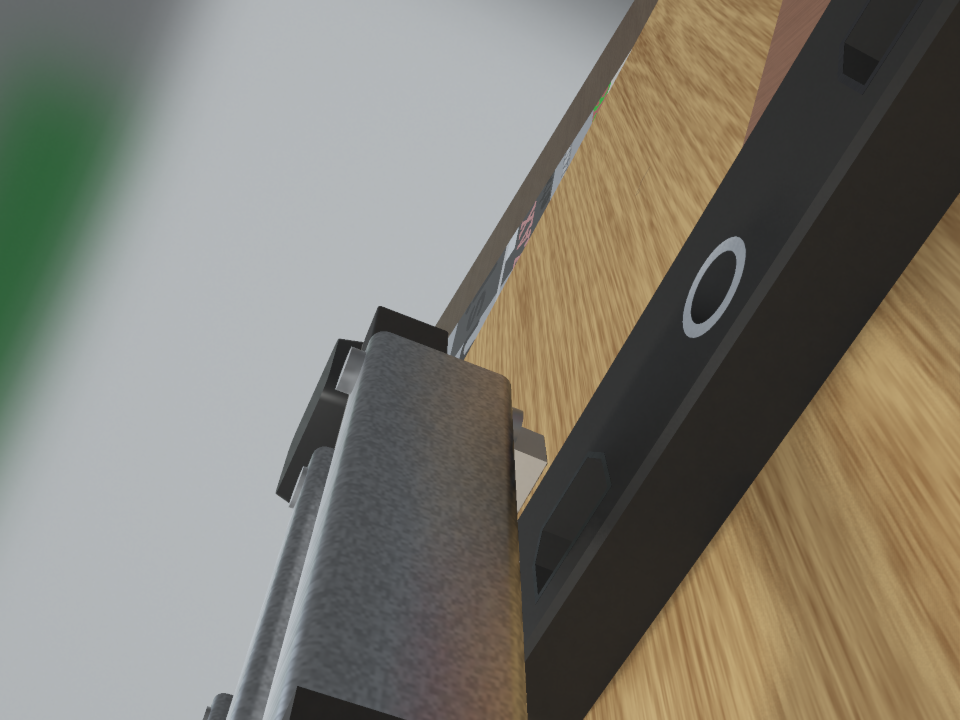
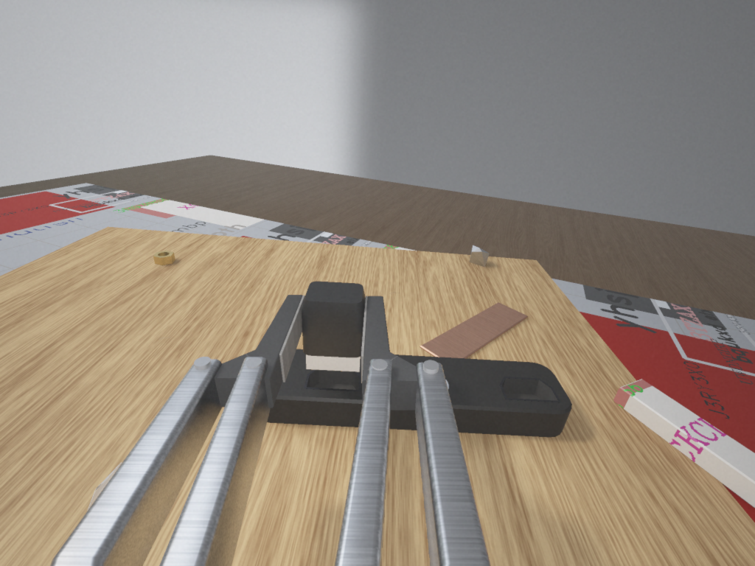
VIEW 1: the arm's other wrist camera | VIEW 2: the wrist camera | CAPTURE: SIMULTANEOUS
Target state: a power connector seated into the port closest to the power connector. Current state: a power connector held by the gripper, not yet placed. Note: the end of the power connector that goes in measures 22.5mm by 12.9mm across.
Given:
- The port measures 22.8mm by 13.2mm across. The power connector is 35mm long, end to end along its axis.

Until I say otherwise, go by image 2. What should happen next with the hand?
It's lined up and straight, so push it straight in.
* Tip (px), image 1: [513, 495]
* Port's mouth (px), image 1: [568, 517]
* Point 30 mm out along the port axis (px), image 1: [396, 449]
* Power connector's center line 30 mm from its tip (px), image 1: [337, 426]
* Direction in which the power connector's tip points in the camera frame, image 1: [0.90, 0.38, 0.20]
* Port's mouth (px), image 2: [334, 378]
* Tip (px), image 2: [334, 361]
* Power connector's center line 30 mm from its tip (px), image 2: [334, 302]
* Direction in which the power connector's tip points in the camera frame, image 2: [-0.06, 0.89, 0.45]
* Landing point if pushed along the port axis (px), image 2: [334, 378]
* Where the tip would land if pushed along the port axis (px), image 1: [568, 517]
